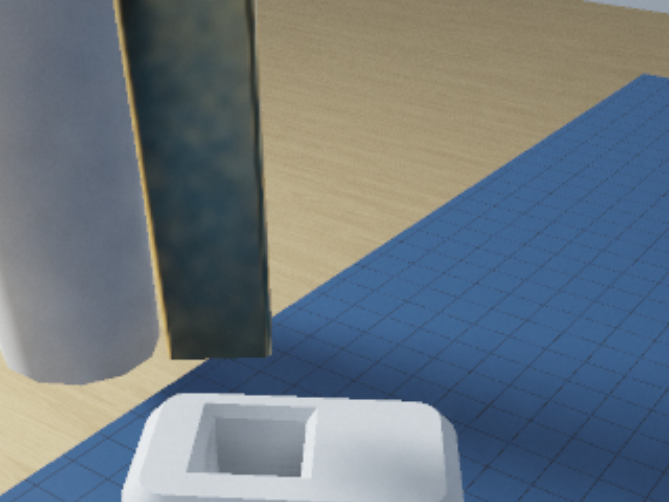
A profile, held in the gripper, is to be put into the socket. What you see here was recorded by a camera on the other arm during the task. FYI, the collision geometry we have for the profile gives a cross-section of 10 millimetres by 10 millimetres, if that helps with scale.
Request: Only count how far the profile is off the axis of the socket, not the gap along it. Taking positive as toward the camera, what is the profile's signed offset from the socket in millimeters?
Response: -3 mm

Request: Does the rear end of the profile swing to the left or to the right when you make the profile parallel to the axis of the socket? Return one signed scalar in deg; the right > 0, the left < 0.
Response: 1.3

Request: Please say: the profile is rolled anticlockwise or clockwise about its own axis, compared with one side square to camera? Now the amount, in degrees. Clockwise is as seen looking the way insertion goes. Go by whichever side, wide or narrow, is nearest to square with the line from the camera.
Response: clockwise, 5.1°

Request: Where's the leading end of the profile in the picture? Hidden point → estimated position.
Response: (221, 333)

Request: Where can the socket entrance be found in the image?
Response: (254, 438)

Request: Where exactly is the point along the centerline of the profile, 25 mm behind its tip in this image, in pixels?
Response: (191, 23)

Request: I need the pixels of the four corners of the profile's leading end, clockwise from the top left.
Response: (176, 311), (271, 308), (271, 357), (167, 360)

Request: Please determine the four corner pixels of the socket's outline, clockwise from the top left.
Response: (212, 408), (307, 412), (300, 470), (198, 466)

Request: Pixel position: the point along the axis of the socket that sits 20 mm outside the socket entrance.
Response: (246, 248)

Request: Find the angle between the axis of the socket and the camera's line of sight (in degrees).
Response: 55.4°

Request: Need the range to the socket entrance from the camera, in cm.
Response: 8.7 cm

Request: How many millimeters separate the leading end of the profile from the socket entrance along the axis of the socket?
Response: 11 mm

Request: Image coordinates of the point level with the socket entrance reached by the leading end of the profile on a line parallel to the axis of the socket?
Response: (228, 423)

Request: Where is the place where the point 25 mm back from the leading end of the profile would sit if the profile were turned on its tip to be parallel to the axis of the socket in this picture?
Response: (198, 24)
